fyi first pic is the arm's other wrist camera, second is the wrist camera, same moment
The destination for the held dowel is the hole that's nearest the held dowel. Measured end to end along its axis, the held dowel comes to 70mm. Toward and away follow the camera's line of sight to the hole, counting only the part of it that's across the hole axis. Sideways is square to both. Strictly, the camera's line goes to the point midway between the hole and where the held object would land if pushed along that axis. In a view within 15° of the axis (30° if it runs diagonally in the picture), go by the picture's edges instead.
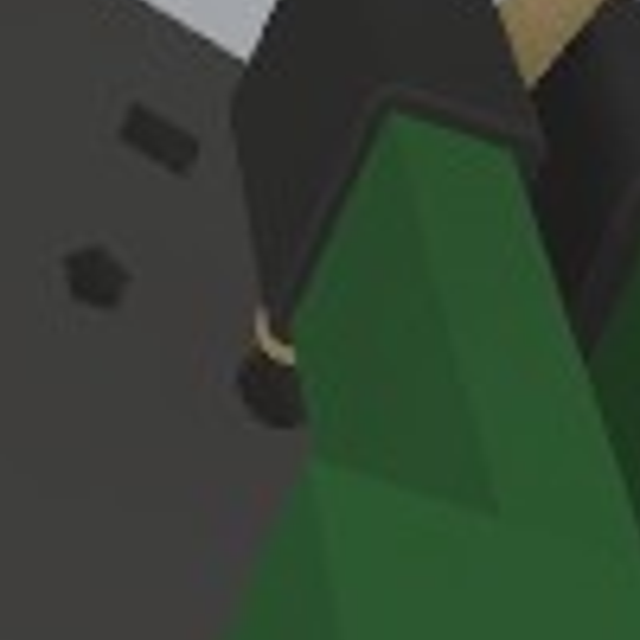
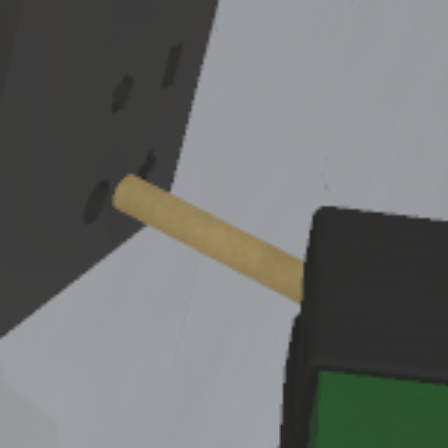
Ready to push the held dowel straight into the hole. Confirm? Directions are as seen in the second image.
No. Swing the held dowel's back end 4 deg up in the image and 10 deg away from the camera, pivoting on its leading end. Move the held dowel 2.4 mm down in the image and 2.1 mm towards the camera. Then guide it straight in.
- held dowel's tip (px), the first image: (286, 330)
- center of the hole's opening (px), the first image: (276, 389)
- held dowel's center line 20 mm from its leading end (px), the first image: (387, 205)
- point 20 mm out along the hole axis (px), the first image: (399, 223)
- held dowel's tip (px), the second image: (125, 191)
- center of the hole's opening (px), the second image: (96, 201)
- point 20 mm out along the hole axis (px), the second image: (243, 263)
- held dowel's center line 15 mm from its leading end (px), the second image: (223, 242)
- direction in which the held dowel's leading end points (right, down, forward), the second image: [-0.85, -0.31, 0.43]
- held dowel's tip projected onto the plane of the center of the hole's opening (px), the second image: (110, 185)
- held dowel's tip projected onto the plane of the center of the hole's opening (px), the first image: (274, 347)

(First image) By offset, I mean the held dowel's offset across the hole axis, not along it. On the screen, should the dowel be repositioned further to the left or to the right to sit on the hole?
It should be repositioned further to the right.
